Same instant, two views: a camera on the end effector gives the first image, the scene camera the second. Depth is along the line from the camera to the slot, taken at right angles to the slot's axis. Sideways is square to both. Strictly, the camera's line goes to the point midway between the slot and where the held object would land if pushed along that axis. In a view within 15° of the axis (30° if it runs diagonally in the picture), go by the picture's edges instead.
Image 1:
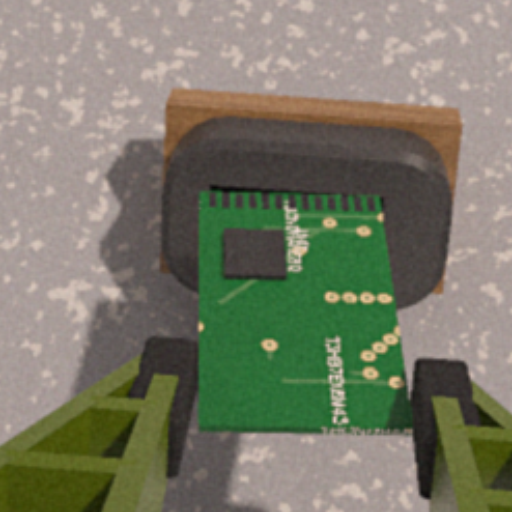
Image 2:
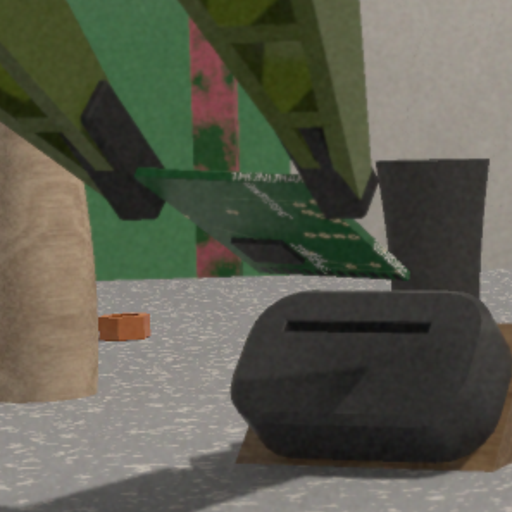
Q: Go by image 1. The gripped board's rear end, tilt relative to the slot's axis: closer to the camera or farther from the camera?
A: farther

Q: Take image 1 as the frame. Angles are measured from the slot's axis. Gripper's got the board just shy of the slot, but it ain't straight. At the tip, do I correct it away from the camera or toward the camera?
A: Away

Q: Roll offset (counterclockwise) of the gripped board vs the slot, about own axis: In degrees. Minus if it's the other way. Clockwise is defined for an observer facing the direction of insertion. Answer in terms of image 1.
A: 0.0

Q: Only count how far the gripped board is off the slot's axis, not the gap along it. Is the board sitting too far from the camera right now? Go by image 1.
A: No

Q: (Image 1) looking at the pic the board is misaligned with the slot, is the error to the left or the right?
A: to the left

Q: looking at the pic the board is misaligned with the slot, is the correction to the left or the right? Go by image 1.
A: to the right

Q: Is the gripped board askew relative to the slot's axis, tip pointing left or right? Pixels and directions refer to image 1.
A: left

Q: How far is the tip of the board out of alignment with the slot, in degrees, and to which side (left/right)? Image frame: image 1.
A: 6.0 degrees, left
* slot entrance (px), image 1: (295, 198)
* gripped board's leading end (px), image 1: (289, 197)
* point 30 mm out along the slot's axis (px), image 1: (289, 270)
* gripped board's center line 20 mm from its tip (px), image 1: (295, 284)
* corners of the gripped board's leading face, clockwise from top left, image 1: (199, 190), (379, 195), (378, 203), (199, 199)
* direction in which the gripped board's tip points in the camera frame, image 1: [-0.01, -0.64, 0.77]
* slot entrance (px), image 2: (356, 326)
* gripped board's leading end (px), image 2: (334, 272)
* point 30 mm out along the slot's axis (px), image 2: (288, 224)
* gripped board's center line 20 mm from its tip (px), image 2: (290, 235)
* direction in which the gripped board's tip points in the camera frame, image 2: [0.16, 0.34, 0.93]
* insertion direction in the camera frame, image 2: [0.21, 0.61, 0.76]
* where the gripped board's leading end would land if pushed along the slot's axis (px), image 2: (357, 307)
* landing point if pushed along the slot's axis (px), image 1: (291, 174)

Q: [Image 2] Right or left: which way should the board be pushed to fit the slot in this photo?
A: It should be pushed to the left.

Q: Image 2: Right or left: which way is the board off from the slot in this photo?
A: It's off to the right.

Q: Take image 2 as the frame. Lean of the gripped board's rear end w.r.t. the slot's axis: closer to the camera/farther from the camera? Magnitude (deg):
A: 17.2° closer

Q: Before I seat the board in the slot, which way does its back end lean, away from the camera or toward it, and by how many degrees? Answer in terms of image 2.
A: Toward the camera, by 17.2 degrees.
